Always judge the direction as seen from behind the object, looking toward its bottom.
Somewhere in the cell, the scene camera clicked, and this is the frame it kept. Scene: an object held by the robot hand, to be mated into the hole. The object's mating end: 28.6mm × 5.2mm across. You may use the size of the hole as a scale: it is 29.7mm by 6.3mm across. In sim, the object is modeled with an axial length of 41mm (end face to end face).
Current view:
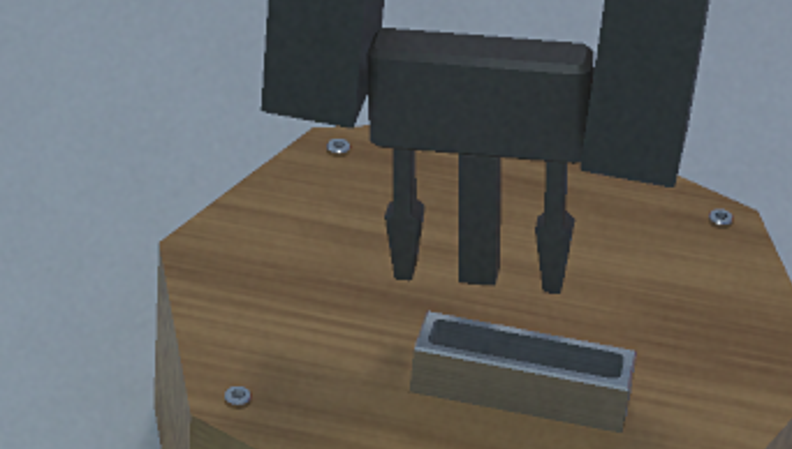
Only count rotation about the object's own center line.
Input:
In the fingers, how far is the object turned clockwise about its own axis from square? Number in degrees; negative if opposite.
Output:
-2
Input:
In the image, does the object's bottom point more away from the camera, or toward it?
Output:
away
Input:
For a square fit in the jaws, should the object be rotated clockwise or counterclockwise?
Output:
clockwise
